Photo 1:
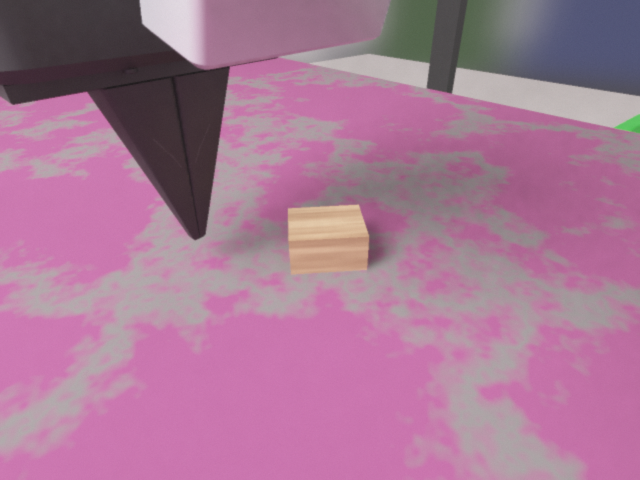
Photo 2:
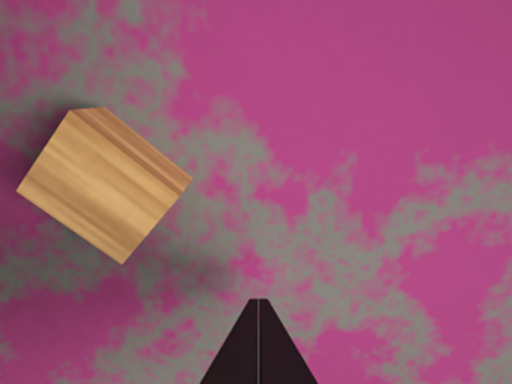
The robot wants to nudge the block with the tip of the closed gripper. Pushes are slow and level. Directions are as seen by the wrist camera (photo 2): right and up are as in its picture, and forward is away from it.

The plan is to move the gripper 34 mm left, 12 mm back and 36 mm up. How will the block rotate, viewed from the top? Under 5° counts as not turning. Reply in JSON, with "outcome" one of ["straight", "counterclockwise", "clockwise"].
{"outcome": "counterclockwise"}

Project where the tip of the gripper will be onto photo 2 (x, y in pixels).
(154, 205)
